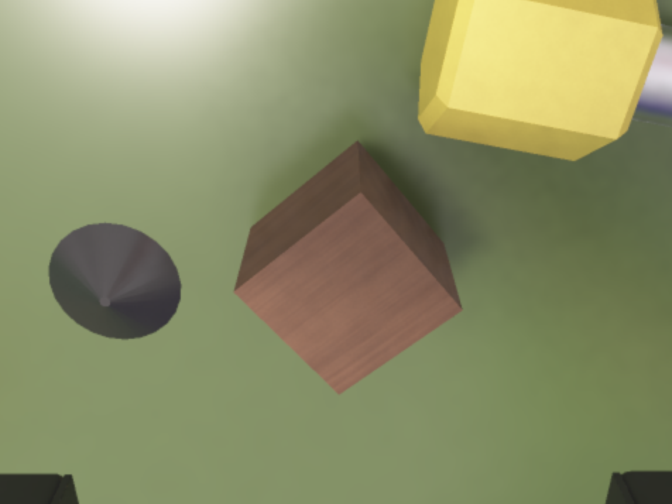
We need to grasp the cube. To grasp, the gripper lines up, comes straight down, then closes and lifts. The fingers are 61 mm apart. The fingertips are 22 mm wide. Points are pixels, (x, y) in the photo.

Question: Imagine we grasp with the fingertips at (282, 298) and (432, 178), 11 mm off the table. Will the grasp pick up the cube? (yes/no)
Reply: yes
